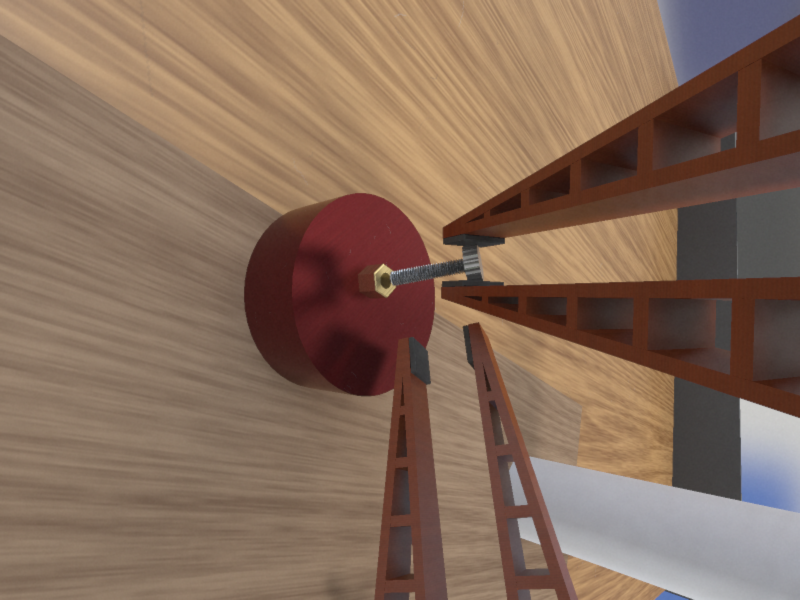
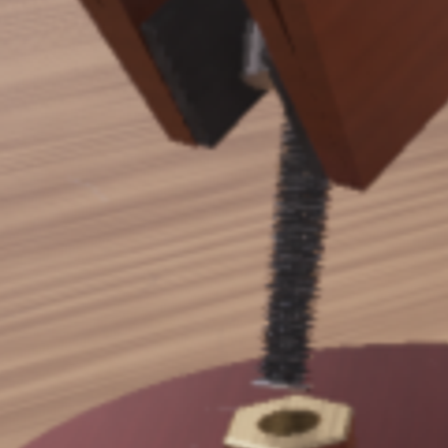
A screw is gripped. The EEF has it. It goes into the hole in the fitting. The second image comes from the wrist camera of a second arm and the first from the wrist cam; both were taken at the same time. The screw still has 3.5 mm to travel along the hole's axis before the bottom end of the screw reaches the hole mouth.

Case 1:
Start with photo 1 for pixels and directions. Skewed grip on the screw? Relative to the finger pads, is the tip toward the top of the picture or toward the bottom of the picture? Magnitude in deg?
11° down
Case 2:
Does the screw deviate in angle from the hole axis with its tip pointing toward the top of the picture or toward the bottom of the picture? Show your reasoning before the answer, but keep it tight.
Tip at (392,278)
30 mm back along its center line: (467,264)
If it were straight, that would be at (456,273)
The difference has a component of 8.2 px toward the top of the picture
At about 2.76 px/mm, that's 8.2 / 2.76 = 3.0 mm
Its rear end leans asin(3.0 / 30) = 6° that way, so its tip points toward the bottom of the picture
Answer: Down
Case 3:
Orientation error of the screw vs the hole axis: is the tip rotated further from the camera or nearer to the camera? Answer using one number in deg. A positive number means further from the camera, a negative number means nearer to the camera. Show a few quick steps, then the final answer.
If it were straight, the screw would be seen about 49° from end-on
It's seen about 74° from end-on
Its rear end leans 74 - 49 = 25° further from the camera, so its tip points nearer to the camera
Answer: -25
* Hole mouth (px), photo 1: (385,280)
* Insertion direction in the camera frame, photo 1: [-0.76, 0.03, 0.65]
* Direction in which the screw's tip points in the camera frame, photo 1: [-0.95, 0.16, 0.26]
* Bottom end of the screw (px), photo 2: (281,388)
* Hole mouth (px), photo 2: (289,422)
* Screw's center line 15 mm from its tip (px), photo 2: (298,234)
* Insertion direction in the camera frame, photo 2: [0.08, 0.91, 0.41]
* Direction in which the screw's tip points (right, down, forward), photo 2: [-0.11, 0.99, 0.01]
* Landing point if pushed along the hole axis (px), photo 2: (285,420)
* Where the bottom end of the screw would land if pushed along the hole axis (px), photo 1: (385,279)
